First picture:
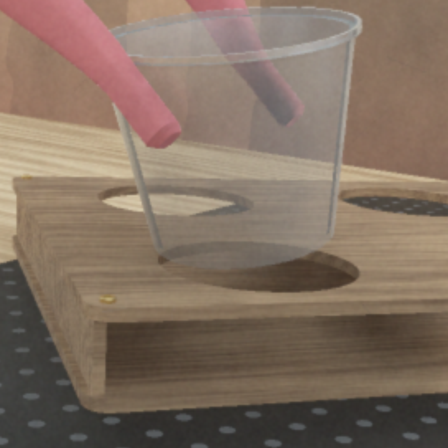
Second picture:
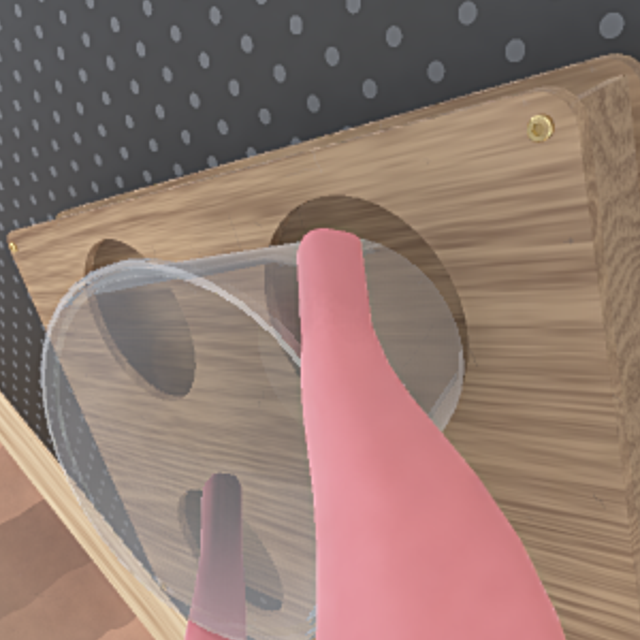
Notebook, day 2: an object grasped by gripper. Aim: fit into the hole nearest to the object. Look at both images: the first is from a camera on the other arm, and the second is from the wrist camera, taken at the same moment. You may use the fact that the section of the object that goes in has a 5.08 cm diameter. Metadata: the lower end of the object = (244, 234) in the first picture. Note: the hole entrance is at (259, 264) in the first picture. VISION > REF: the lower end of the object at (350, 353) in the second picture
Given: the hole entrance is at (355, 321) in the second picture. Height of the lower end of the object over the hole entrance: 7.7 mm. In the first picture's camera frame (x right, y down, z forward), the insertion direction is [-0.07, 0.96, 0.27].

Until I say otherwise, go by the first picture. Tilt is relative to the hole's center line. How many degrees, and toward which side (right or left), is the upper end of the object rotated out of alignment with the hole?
8° to the left
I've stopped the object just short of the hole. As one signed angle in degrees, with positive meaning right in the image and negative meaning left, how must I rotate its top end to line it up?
8°
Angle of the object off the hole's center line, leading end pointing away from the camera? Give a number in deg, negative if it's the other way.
8
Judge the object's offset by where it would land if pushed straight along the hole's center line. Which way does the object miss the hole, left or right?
left
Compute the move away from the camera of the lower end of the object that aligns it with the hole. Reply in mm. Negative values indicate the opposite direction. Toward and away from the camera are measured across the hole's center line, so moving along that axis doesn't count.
-2.9
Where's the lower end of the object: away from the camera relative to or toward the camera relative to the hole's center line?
Away
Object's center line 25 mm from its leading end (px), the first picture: (236, 147)
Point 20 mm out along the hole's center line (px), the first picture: (264, 193)
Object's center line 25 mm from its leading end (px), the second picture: (286, 397)
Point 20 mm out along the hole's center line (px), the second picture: (295, 359)
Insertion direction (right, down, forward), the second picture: [0.72, -0.48, 0.50]
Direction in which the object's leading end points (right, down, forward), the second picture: [0.62, -0.42, 0.66]
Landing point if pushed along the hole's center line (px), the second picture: (372, 339)
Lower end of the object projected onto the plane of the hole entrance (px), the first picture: (242, 260)
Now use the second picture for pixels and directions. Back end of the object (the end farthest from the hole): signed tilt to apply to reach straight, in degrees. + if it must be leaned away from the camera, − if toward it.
12°
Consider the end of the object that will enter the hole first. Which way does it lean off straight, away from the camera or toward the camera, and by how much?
Away from the camera, 12°
